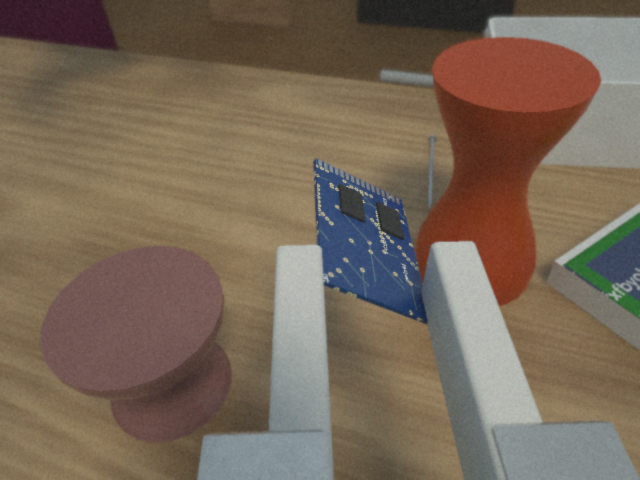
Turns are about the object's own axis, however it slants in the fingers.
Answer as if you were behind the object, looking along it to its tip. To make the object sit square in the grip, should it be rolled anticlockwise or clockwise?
Anticlockwise
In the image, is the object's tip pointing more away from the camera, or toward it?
Away
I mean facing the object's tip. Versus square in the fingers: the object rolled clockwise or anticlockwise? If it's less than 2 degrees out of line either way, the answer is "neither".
Anticlockwise
